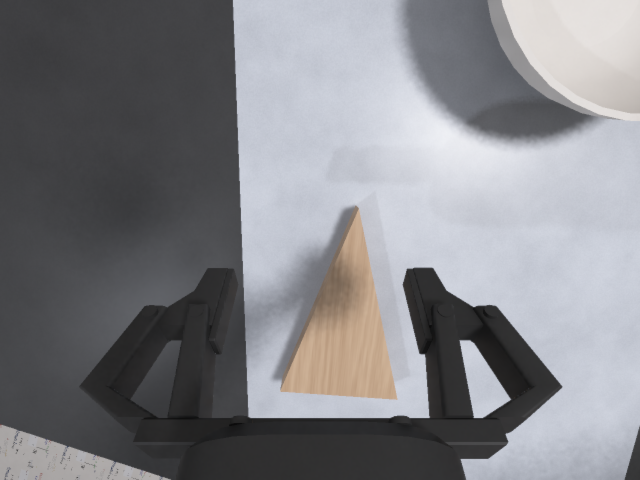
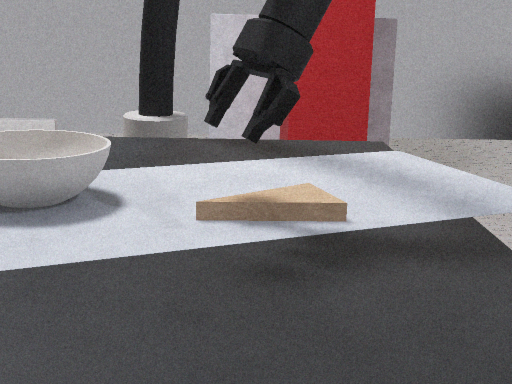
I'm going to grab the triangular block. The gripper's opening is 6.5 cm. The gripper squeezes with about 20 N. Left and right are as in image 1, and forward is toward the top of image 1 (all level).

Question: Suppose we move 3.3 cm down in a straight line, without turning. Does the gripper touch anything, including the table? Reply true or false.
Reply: false
